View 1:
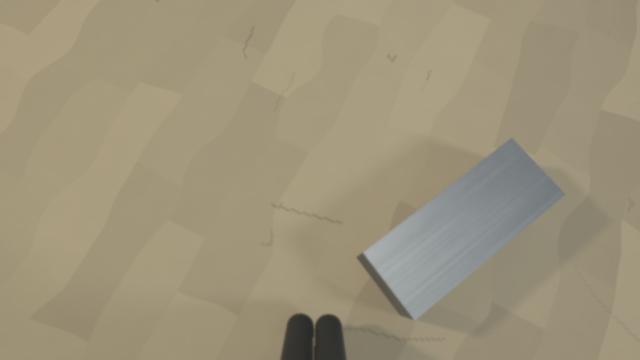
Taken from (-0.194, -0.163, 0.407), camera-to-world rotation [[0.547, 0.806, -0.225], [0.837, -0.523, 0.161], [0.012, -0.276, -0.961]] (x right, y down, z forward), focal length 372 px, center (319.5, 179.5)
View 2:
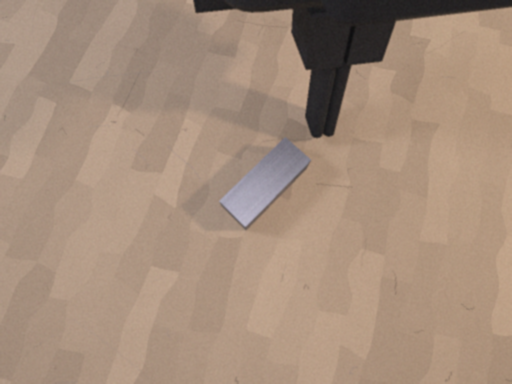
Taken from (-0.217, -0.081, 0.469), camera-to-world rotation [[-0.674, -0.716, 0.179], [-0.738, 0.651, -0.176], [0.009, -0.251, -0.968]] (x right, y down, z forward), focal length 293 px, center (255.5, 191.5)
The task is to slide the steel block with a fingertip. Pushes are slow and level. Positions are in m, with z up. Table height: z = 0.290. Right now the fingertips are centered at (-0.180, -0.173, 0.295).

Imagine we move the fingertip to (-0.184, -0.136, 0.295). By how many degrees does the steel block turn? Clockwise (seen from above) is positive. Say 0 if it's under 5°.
0

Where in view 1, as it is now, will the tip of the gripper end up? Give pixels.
(412, 264)
